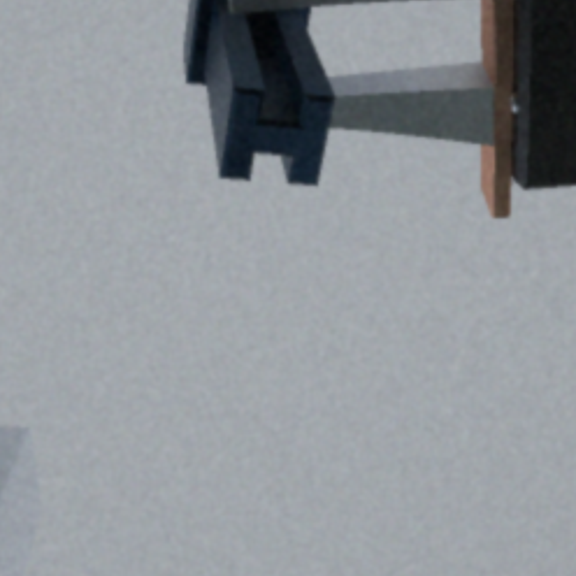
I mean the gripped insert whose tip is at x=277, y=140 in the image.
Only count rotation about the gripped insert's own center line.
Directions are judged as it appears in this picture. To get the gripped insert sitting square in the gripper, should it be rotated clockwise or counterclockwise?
counterclockwise
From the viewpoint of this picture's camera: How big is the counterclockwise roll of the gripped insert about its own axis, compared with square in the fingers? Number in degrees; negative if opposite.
-15
